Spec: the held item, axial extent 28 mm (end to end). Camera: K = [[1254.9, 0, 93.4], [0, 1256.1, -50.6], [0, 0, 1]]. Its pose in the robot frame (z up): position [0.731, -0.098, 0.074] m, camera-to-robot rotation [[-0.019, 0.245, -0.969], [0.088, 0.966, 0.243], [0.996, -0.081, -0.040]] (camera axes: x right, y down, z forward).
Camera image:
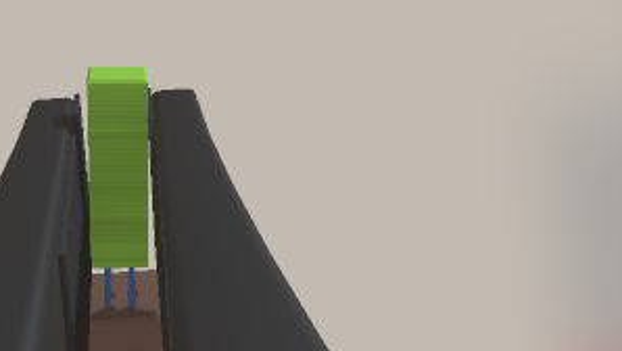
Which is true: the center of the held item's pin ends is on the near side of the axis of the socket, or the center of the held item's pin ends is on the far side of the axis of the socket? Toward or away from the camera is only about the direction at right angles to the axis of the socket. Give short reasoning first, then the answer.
Tip at (120, 305), socket at (120, 294)
Gap along the axis ≈ 0.3 mm
Pushed straight in, it lands at (120, 307)
Its miss has a component of 13.4 px to the near side
Scale that way ≈ 4.69 px/mm
Offset = 13.4 / 4.69 = 2.9 mm
Answer: Near side
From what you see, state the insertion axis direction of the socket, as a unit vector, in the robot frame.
[0.00, 1.00, 0.00]
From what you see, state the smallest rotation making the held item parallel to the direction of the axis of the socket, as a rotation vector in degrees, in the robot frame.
[4, 0, -6]
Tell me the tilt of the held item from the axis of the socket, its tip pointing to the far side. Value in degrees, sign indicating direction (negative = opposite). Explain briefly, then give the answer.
Tip at (120, 305)
20 mm back along its center line: (118, 142)
If it were straight, that would be at (104, 133)
The difference has a component of 8.5 px to the near side
At about 3.75 px/mm, that's 8.5 / 3.75 = 2.3 mm
Its rear end leans asin(2.3 / 20) = 7° that way, so its tip points to the far side
Answer: 7
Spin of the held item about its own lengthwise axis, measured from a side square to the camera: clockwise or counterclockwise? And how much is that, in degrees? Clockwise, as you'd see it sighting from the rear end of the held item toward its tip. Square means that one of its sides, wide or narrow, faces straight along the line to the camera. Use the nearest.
Can't tell exactly from this view: probably between 14° clockwise and 18° counterclockwise. I'd look again from closer, or from another side.
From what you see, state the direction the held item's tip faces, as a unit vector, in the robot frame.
[-0.11, 0.99, -0.07]
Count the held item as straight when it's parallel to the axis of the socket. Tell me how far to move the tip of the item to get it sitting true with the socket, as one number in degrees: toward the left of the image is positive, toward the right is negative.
-4°
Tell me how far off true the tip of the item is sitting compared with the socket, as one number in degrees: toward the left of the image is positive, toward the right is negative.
4°
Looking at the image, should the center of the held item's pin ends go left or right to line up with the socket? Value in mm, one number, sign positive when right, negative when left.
0.2
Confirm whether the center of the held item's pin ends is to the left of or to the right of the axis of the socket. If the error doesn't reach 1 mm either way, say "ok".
ok
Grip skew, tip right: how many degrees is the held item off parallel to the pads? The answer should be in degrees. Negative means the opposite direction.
-4
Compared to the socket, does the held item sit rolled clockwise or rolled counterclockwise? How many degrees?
Can't tell exactly from this view: probably between 17° clockwise and 16° counterclockwise. A closer look or another angle would help.
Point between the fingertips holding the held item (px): (119, 164)
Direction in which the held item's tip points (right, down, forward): [0.02, 0.94, 0.35]
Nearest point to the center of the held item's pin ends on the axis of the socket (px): (120, 291)
